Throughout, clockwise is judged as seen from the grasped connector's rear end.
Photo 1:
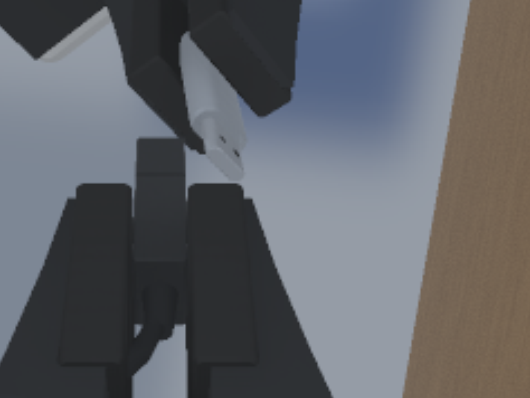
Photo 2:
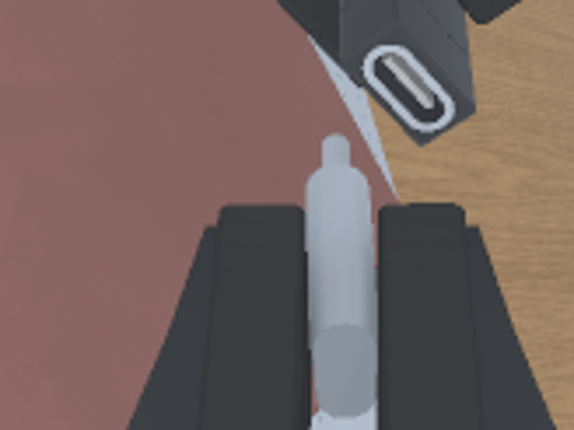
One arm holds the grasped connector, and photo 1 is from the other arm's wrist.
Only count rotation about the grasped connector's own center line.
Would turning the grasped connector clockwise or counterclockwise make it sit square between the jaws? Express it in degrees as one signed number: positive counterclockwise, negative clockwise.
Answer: -1.1
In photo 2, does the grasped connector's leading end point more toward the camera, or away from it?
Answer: away
